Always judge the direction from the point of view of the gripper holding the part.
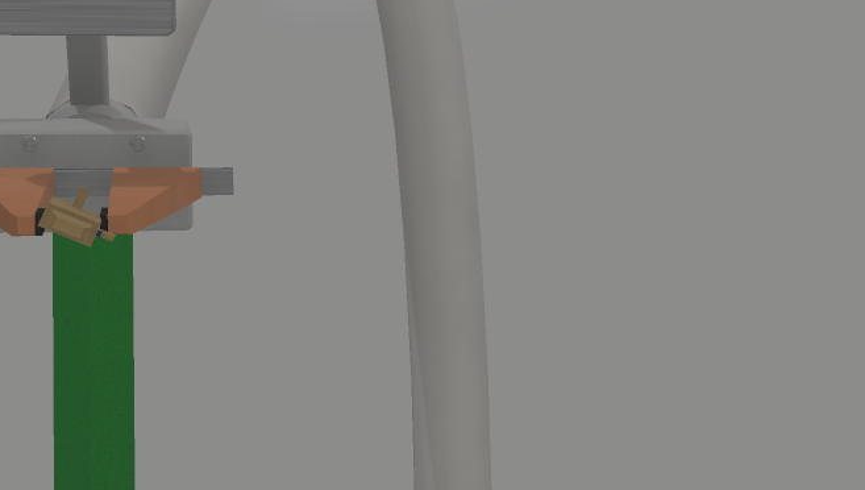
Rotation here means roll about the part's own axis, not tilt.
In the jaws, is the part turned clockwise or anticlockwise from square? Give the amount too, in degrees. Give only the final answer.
24° anticlockwise
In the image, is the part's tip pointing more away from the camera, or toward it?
toward
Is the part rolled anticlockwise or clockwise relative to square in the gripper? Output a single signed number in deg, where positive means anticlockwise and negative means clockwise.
24
